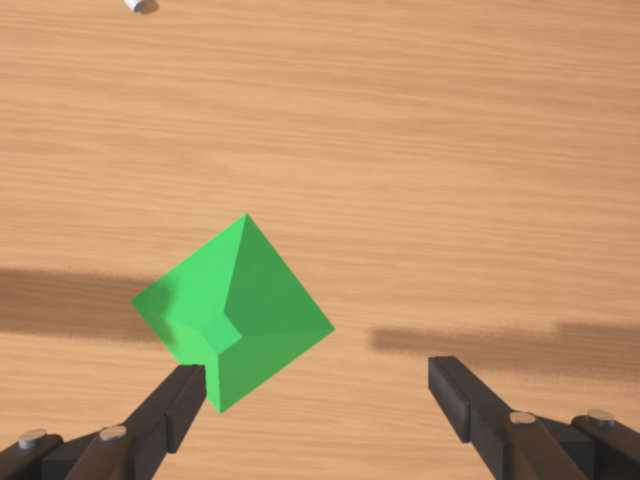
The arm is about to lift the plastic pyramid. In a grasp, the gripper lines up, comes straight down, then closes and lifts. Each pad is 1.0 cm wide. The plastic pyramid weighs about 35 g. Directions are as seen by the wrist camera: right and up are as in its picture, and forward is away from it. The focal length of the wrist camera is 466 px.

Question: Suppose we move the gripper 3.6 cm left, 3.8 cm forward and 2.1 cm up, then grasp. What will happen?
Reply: It slips out of the fingers as they lift.

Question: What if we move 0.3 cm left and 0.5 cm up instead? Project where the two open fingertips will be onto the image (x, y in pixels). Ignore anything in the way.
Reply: [196, 362] and [418, 355]
